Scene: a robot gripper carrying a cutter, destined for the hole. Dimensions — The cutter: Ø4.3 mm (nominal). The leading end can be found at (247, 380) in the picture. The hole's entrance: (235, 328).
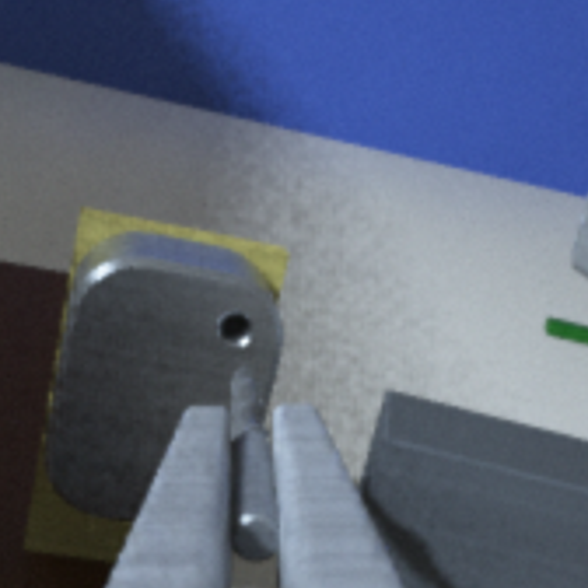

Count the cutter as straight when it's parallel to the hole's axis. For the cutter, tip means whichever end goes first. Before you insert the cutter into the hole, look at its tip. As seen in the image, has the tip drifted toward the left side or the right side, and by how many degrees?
The right side, 2.8 degrees

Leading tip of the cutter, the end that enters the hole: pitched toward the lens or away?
Away

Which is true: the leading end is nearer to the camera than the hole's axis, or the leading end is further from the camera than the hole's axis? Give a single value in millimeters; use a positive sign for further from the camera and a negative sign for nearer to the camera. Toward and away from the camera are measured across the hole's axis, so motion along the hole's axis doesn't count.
0.6

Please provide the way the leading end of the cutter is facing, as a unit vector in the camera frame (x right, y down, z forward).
[-0.03, -0.25, 0.97]

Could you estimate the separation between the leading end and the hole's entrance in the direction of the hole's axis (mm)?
20.2 mm

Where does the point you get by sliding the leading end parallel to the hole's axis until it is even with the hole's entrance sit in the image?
(234, 332)
